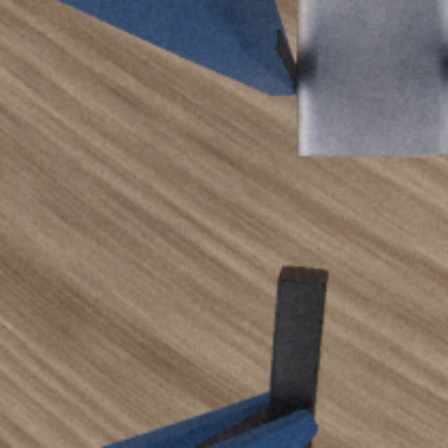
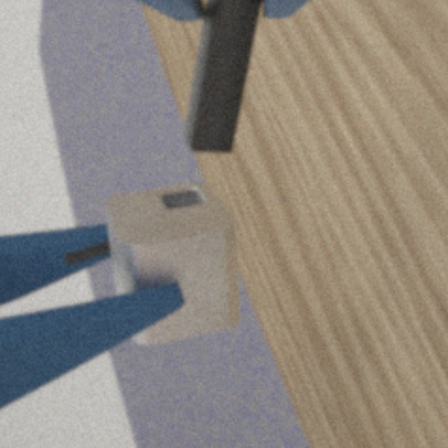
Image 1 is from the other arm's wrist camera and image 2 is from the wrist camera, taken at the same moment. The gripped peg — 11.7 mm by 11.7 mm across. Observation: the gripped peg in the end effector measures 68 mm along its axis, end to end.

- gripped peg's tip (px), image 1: (303, 274)
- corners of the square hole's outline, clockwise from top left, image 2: (158, 193), (195, 187), (206, 202), (167, 209)
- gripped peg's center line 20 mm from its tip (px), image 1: (297, 349)
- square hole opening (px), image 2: (182, 198)

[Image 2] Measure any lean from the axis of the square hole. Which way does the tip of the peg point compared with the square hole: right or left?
Left
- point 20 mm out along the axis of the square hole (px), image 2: (177, 139)

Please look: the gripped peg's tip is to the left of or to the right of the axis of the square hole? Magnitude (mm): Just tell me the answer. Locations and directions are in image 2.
right, 8.4 mm

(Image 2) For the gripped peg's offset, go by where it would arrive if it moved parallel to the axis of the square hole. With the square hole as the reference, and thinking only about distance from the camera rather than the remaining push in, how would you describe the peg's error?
Closer to the camera than the target

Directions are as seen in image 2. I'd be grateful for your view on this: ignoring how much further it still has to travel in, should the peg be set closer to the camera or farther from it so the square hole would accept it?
farther
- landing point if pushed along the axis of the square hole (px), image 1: (302, 157)
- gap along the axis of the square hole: 28.2 mm
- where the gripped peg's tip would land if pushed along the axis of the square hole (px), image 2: (212, 235)
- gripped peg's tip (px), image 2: (207, 143)
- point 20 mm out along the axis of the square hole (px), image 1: (416, 240)
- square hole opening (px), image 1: (415, 156)

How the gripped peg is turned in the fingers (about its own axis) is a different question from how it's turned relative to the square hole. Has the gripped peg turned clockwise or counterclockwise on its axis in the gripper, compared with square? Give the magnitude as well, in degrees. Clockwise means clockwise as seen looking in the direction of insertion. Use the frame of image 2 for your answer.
counterclockwise, 17 deg

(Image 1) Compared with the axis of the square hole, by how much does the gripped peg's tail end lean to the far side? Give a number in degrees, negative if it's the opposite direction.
11

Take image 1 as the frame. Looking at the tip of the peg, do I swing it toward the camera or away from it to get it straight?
Away
